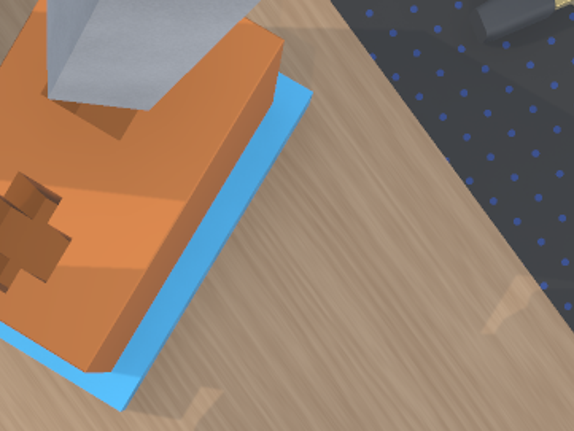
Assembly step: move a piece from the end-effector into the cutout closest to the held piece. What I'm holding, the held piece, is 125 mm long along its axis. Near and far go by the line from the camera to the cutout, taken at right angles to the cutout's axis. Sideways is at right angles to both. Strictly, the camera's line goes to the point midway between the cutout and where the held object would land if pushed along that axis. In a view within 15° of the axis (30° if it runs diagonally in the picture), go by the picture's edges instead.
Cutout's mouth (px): x=104, y=76
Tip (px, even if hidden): x=98, y=53
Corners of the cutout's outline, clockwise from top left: x=88, y=11, x=168, y=59, x=119, y=141, x=40, y=93
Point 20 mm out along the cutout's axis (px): x=93, y=49
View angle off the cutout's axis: 24.6 degrees
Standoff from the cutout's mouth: 23 mm
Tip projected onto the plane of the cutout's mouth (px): x=110, y=83

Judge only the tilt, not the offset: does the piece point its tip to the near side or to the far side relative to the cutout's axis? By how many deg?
Far side, 12.3 degrees

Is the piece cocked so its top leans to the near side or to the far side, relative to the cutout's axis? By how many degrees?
Near side, 12.3 degrees

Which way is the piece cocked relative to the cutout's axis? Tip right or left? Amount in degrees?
Left, 20.5 degrees

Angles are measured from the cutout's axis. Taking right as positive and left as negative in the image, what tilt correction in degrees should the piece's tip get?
20.5°

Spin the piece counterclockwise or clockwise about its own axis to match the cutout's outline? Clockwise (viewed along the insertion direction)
Clockwise

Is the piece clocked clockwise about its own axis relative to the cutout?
No

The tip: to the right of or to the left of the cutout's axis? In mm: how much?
Right, 1 mm

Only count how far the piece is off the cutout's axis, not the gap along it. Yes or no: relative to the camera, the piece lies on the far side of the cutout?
No

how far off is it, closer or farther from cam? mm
closer, 3 mm
